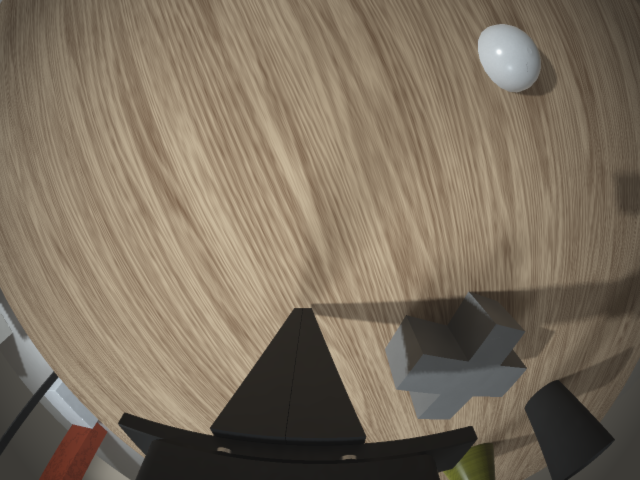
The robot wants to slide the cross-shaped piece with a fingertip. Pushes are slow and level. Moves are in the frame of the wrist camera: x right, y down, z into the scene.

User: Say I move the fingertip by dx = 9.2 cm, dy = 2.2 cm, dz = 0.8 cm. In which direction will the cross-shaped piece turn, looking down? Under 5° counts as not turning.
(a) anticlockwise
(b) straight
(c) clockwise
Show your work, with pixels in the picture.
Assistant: The push goes from (303, 312) to (450, 336).
In the picture, it goes mostly right.
The center of mass is at (460, 361). Projected to the push's height, it's at (453, 349).
The push's line passes above the center of mass.
Pushing right, above the center of mass, turns it clockwise.
Answer: c

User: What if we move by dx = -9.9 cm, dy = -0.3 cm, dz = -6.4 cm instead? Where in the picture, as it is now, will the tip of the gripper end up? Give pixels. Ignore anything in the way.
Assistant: (71, 322)

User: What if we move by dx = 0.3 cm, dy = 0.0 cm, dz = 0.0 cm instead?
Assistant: (308, 312)
